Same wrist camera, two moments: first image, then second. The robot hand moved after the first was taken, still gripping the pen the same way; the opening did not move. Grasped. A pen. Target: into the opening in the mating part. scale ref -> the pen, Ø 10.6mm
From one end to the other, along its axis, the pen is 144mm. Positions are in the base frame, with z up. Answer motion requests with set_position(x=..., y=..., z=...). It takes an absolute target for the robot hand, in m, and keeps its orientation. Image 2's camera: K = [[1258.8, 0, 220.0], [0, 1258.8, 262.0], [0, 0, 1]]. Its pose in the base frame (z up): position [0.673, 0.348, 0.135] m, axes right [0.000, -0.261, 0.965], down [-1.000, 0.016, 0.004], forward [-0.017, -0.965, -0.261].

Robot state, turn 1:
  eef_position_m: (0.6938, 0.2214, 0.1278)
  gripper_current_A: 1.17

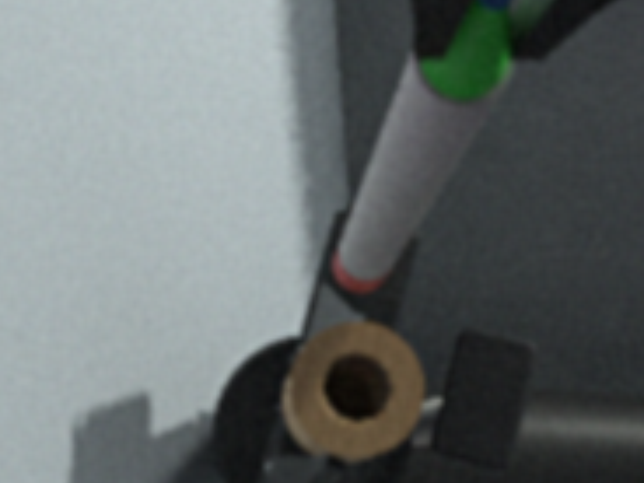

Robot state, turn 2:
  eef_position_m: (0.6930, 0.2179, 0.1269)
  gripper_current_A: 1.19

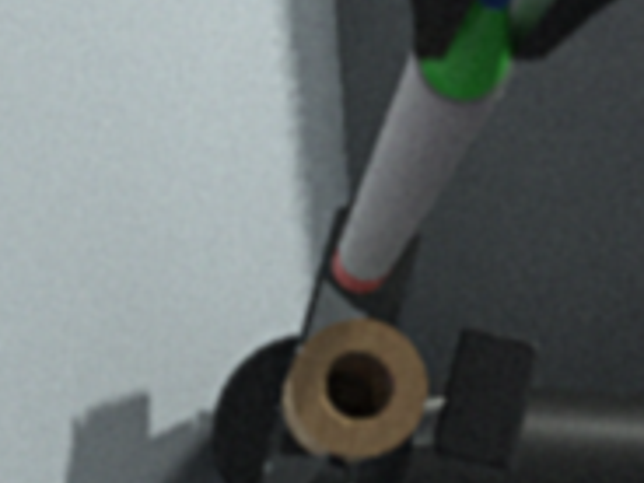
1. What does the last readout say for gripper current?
1.19 A
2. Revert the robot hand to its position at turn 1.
set_position(x=0.6938, y=0.2214, z=0.1278)
